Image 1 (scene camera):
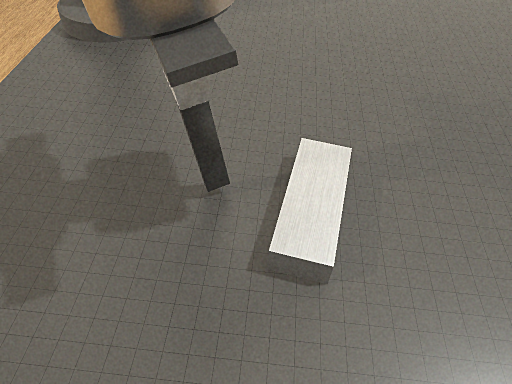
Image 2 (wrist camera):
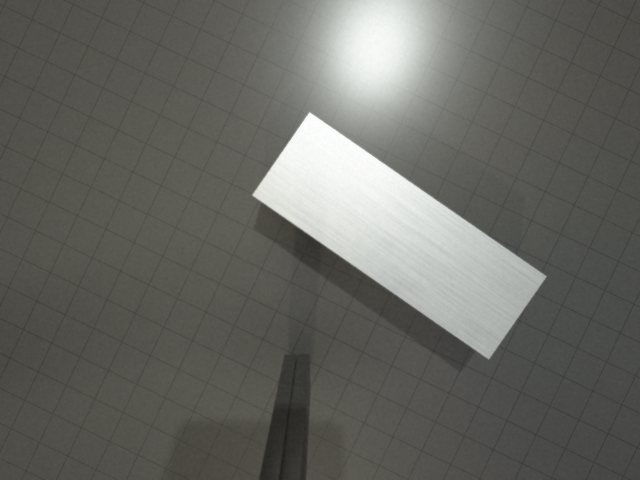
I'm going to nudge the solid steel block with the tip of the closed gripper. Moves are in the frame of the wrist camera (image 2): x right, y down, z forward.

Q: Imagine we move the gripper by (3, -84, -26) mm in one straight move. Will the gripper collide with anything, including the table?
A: No
